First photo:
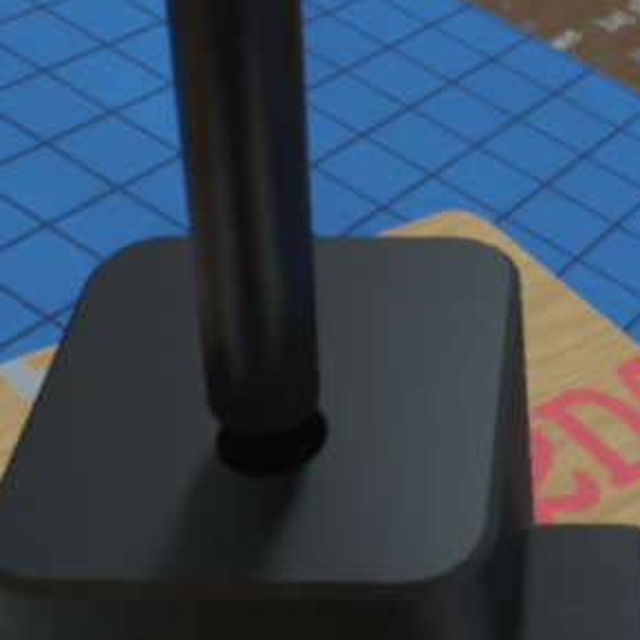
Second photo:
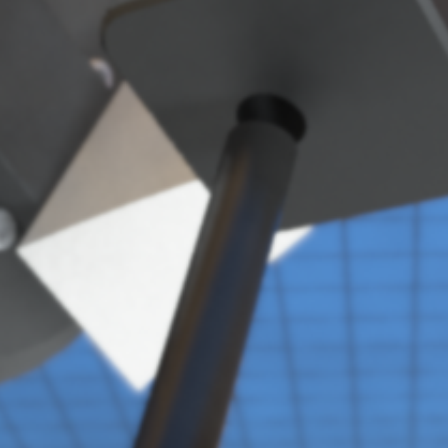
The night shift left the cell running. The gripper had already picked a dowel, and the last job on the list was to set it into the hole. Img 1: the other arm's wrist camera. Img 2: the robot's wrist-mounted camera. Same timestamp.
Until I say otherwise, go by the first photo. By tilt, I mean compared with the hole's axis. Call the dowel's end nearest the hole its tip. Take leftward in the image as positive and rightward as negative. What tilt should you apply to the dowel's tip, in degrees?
-5°
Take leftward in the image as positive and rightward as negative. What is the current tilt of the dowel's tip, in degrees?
5°
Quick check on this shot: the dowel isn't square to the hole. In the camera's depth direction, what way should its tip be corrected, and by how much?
Toward the camera, 2°
